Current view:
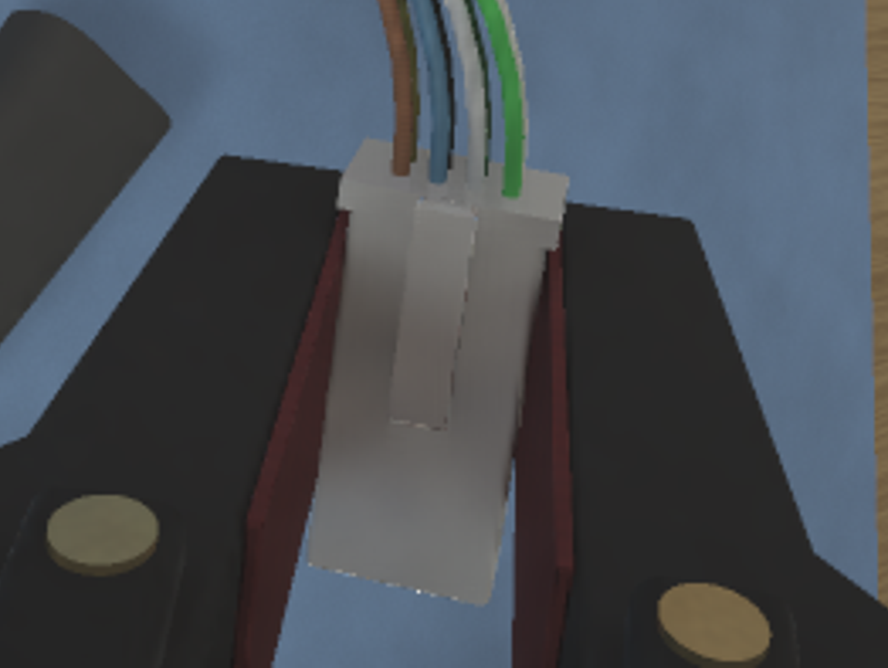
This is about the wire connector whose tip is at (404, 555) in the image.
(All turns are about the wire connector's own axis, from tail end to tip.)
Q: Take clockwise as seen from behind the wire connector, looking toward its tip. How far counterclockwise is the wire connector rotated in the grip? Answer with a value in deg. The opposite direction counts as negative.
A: -6
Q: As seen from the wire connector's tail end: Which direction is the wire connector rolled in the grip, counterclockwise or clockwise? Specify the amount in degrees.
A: 6 deg clockwise
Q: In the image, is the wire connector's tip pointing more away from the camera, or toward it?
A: away
